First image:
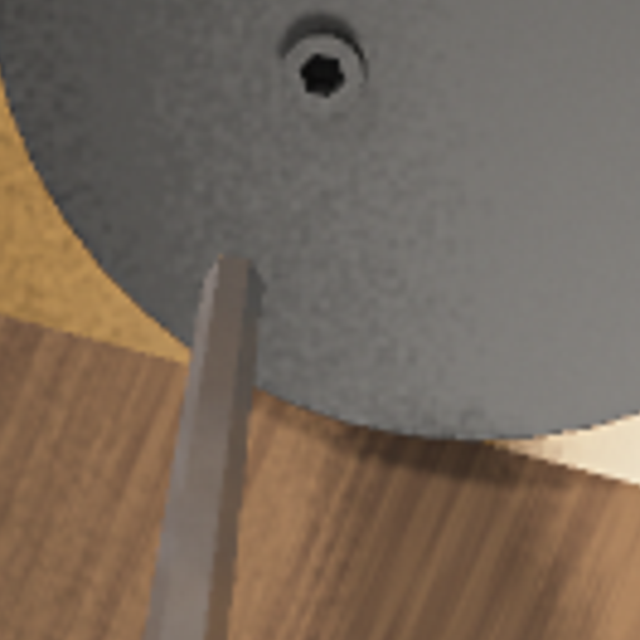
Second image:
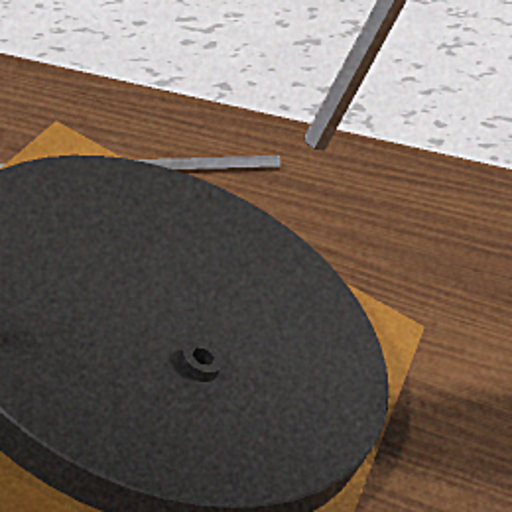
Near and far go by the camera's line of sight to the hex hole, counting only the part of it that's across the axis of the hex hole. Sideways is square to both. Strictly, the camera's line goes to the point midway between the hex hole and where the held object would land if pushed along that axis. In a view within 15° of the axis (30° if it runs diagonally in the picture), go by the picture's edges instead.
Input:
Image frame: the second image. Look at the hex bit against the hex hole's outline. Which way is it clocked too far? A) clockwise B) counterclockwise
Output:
B
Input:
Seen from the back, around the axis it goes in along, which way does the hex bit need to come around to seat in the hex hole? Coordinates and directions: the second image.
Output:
Clockwise
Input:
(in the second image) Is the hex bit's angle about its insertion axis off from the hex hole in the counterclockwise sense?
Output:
Yes.
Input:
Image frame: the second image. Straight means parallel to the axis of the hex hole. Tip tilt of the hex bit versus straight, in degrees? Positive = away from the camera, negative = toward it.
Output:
-7°
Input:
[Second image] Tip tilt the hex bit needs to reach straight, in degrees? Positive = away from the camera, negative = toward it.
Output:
+7°
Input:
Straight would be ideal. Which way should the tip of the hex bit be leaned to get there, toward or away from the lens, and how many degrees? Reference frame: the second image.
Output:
Away from the lens, 7°
